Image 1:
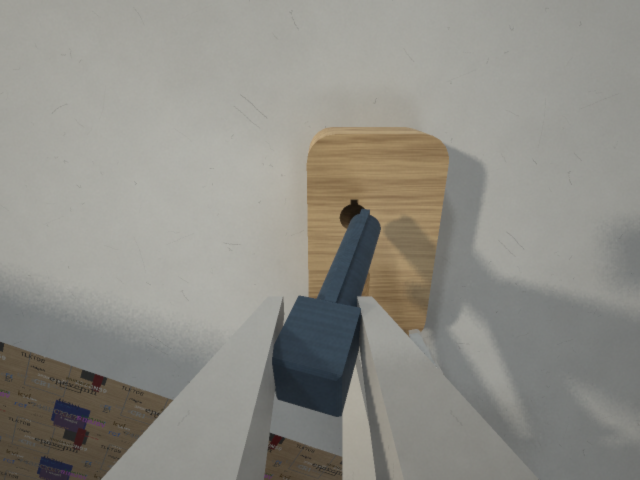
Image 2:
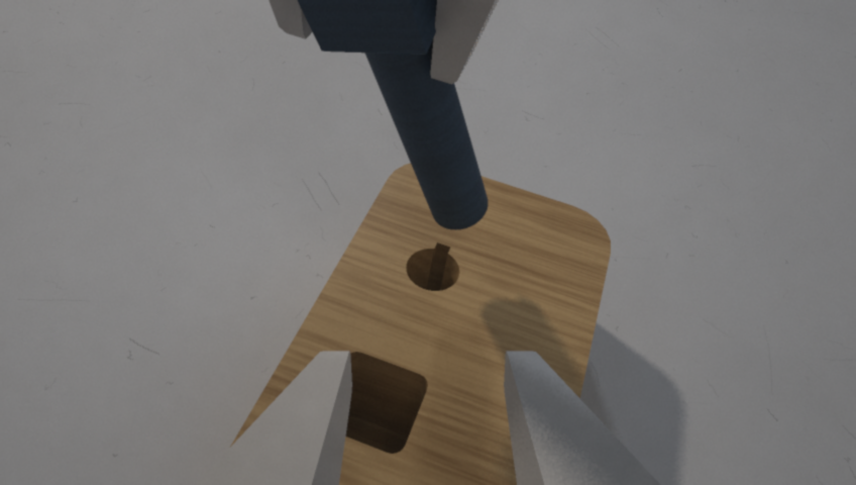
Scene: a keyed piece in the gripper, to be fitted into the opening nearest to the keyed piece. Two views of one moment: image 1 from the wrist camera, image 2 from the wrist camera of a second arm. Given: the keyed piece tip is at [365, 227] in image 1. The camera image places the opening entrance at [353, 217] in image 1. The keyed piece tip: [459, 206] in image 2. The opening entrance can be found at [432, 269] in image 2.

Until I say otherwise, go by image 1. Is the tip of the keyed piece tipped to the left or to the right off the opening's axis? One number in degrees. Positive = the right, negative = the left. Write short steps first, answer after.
Tip at [365, 227]
50 mm back along its center line: [328, 325]
If it were straight, that would be at [389, 297]
The difference has a component of 67.5 px to the left
At about 3.8 px/mm, that's 67.5 / 3.8 = 17.8 mm
Its tail end leans asin(17.8 / 50) = 21° that way, so its tip points to the right
=> +21

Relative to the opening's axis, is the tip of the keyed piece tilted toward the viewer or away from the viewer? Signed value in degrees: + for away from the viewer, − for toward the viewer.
-7

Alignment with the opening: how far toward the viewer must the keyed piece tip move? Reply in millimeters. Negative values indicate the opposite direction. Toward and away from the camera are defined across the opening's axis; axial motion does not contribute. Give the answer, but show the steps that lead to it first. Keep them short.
Image 1: tip at [365, 227], opening at [353, 217]
Image 2: tip at [459, 206], opening at [432, 269]
Let g be the gap along the axis, d the offset away from image 1's camera, and s the offset to the right in image 1
s ≈ 3.3 mm
In image 1 it looks 4.8 mm out along the axis: 0.34 g + 0.94 d - 0.03 s = 4.8
In image 2 it looks 14.1 mm out along the axis: 0.63 g - 0.77 d + 0.11 s = 14.1
Solving: g = 19.5 mm, d = -1.9 mm
=> -1.9
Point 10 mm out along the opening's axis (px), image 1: [355, 225]
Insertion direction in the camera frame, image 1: [0.00, -0.39, 0.92]
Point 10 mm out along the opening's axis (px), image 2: [438, 240]
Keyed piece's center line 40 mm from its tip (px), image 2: [408, 60]
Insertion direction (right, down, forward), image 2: [-0.12, 0.65, 0.75]
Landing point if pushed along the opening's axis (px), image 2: [446, 264]
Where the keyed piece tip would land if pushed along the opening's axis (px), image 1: [359, 211]
